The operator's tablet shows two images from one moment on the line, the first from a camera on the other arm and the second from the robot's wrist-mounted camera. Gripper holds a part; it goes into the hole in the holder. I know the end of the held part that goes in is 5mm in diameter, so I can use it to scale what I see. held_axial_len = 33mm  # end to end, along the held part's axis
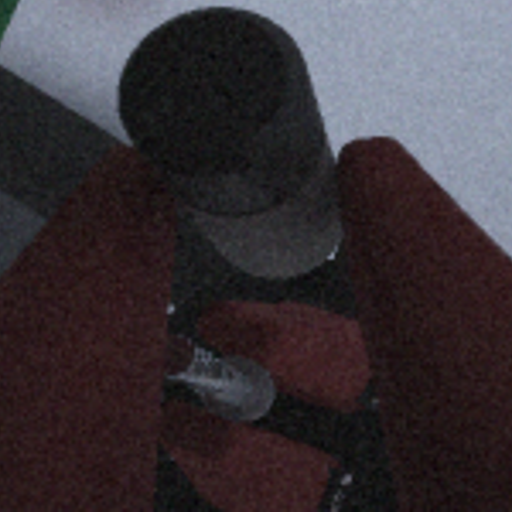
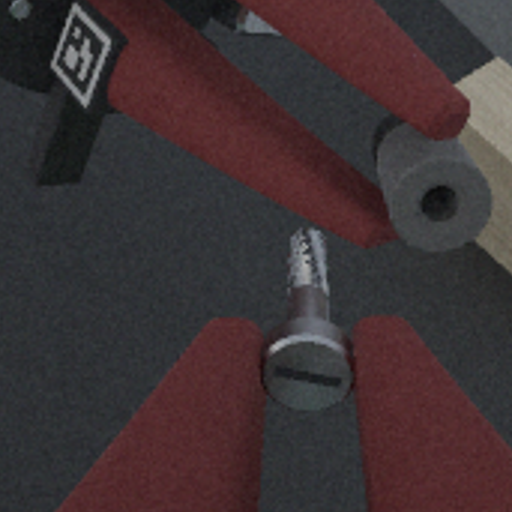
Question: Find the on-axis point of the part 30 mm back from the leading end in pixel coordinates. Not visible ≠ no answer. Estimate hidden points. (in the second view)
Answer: (307, 359)
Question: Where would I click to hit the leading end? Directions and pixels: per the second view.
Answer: (308, 243)
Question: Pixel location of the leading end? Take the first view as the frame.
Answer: (172, 355)
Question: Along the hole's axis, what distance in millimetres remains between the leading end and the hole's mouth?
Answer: 1.4 mm
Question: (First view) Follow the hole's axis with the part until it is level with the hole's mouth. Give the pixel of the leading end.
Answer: (168, 352)
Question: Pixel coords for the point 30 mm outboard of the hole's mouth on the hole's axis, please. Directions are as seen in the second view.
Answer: (489, 307)
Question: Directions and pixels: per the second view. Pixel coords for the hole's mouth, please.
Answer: (441, 206)
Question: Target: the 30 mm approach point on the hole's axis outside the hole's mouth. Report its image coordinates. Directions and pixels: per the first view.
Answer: (314, 278)
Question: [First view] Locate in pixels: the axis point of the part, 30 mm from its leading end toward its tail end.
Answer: (234, 388)
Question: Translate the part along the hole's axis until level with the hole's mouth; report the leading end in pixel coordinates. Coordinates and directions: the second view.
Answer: (308, 239)
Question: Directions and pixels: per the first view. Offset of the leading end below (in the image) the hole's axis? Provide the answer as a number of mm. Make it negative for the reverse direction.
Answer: 16.2
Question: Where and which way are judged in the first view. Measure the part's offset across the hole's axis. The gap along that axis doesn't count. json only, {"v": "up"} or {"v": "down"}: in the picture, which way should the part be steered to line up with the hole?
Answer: {"v": "up"}
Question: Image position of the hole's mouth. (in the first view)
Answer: (278, 214)
